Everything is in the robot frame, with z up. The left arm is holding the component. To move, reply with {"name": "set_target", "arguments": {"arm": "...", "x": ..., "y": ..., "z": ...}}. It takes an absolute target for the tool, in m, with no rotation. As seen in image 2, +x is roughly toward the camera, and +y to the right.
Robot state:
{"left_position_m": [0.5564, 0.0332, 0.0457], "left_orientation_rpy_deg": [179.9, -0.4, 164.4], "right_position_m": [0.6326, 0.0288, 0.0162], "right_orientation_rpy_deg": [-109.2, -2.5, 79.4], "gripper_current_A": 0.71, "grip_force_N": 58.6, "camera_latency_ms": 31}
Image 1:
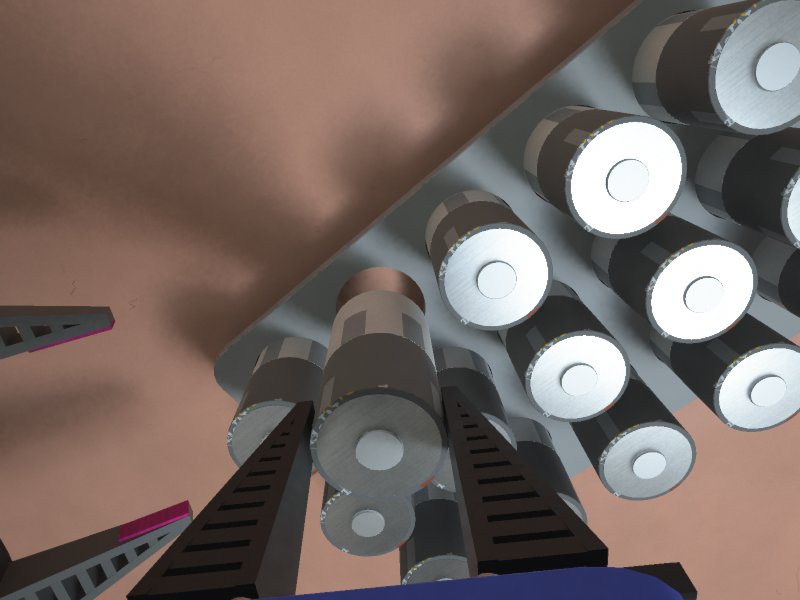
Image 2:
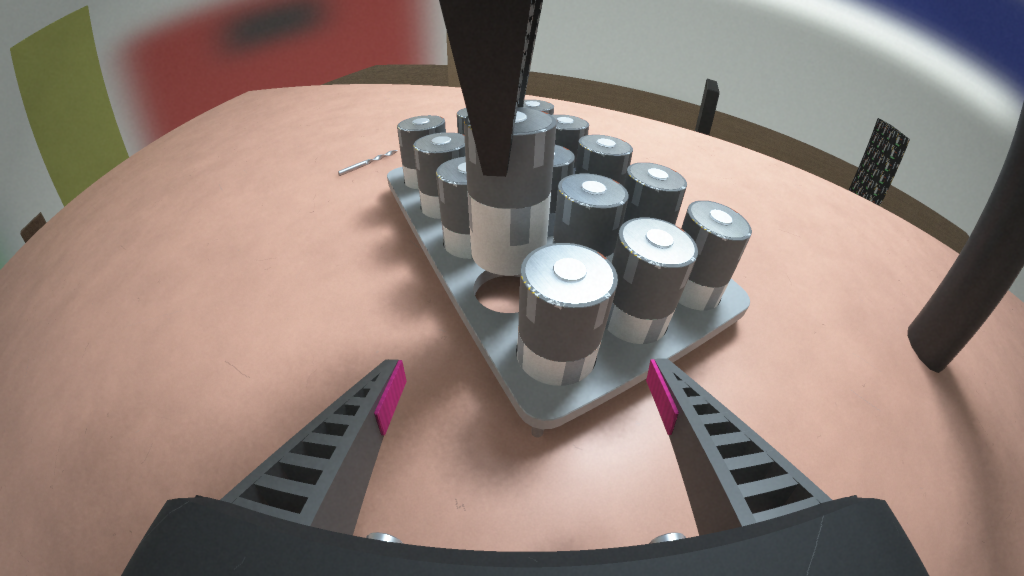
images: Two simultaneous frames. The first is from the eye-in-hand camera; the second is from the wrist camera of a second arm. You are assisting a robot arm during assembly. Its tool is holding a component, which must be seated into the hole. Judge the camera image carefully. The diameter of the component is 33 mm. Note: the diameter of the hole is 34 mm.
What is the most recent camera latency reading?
31 ms
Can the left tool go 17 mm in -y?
{"name": "set_target", "arguments": {"arm": "left", "x": 0.5564, "y": 0.0162, "z": 0.0457}}
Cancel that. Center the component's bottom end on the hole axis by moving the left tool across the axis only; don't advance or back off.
{"name": "set_target", "arguments": {"arm": "left", "x": 0.5564, "y": 0.0334, "z": 0.0457}}
